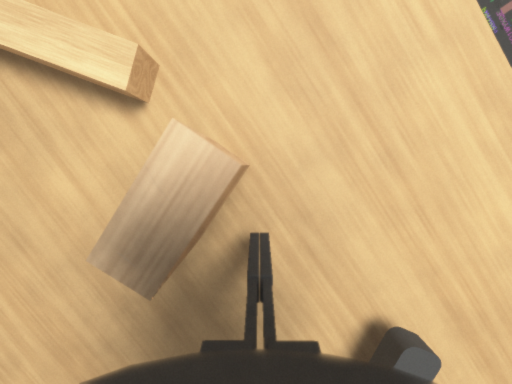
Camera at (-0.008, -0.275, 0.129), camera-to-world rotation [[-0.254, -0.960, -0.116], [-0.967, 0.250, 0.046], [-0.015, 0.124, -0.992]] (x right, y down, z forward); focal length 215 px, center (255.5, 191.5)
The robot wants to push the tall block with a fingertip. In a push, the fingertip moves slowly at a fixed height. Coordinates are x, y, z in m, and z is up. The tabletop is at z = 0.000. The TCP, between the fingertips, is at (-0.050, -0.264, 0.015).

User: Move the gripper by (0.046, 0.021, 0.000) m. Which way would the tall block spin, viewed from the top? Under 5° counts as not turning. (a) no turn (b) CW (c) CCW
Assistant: c

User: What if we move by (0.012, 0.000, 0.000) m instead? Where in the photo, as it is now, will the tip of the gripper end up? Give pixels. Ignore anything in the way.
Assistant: (254, 222)

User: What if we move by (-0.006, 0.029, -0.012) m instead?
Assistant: (217, 256)
